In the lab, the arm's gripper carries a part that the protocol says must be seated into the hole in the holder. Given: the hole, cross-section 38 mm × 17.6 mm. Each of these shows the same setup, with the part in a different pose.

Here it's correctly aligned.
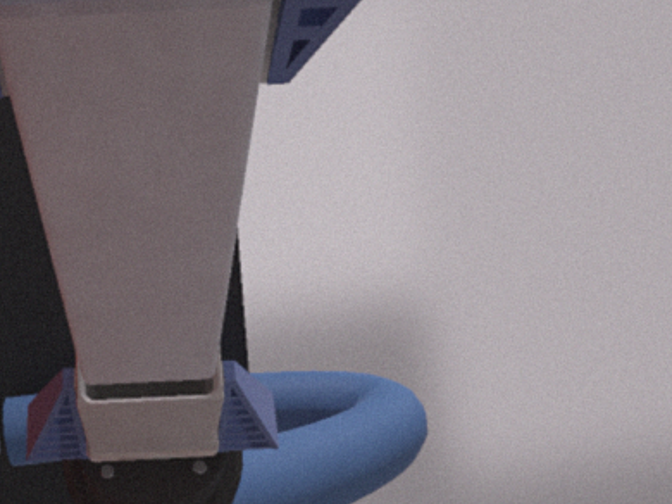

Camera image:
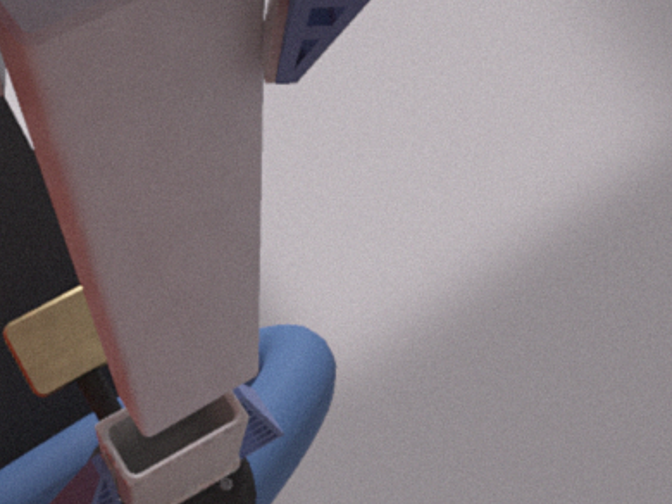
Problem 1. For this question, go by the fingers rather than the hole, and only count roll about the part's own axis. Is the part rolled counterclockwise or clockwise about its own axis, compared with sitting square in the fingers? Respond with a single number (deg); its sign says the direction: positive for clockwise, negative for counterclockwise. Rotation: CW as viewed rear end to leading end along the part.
-27
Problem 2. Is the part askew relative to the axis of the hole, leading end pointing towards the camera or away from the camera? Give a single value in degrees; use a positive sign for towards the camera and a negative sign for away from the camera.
+4
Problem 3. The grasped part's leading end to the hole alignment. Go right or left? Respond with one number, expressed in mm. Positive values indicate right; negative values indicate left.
-4
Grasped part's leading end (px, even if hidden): [188, 384]

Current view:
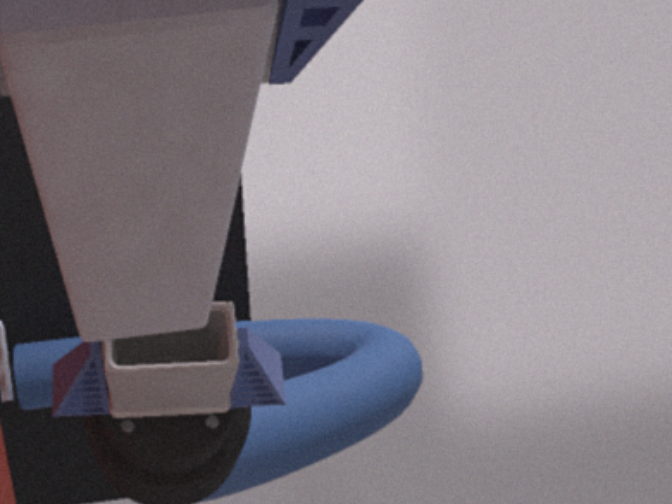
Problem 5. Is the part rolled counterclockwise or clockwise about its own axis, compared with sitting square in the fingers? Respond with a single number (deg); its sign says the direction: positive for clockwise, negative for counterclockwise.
-5
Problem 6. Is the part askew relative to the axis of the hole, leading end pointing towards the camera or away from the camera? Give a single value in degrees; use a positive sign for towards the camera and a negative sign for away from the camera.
-3
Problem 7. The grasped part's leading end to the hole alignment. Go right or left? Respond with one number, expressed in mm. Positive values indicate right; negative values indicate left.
+9
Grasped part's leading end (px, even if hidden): [141, 308]

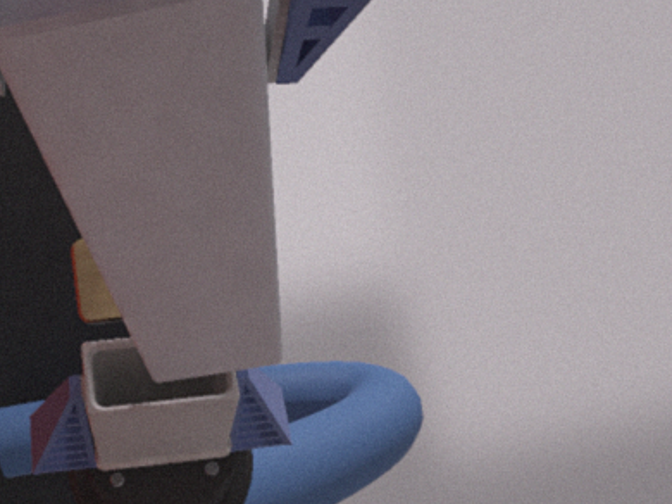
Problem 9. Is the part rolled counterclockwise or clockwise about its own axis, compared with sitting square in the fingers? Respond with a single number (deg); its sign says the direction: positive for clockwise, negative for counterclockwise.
-3
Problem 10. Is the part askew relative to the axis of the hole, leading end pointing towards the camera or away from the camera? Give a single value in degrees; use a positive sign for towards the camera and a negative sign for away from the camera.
-2
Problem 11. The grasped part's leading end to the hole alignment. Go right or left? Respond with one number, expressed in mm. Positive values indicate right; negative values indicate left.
-15
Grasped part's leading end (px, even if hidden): [214, 347]

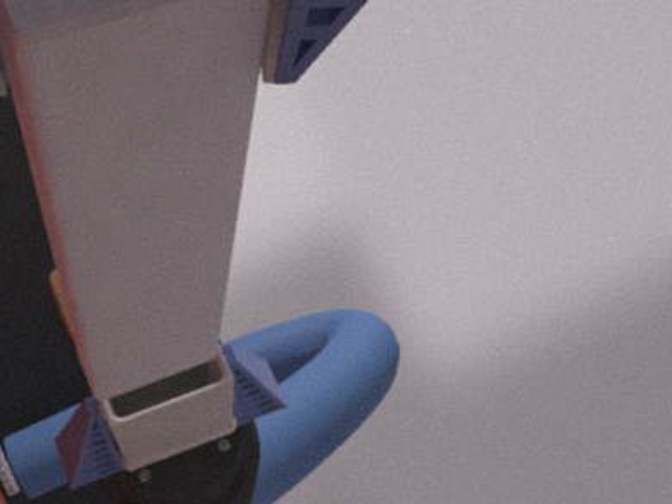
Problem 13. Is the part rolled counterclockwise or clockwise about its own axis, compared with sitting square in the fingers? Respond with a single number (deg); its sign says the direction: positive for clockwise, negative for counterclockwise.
-19
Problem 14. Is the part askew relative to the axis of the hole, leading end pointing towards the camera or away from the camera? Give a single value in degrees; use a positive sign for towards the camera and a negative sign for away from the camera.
+1
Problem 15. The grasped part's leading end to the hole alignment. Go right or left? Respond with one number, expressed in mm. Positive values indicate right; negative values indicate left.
+3
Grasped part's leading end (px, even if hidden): [147, 355]

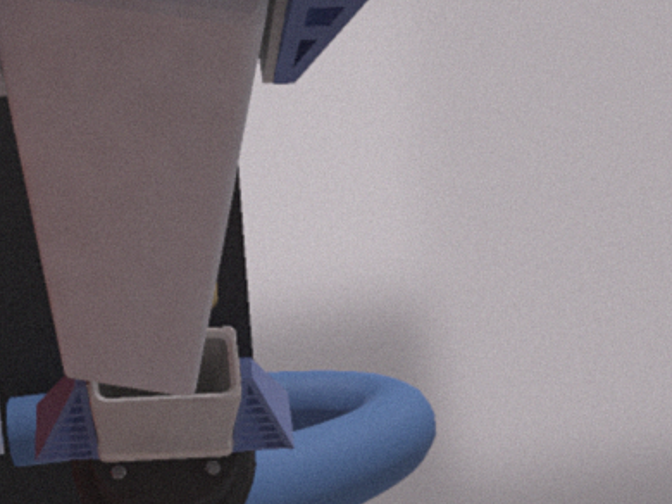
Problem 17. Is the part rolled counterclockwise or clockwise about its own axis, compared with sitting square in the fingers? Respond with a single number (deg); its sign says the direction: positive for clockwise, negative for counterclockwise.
+12
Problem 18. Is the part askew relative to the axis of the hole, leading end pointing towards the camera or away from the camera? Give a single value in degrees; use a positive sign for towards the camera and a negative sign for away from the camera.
+1
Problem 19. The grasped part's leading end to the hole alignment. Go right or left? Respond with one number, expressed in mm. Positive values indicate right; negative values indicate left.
+9
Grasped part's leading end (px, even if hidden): [133, 361]
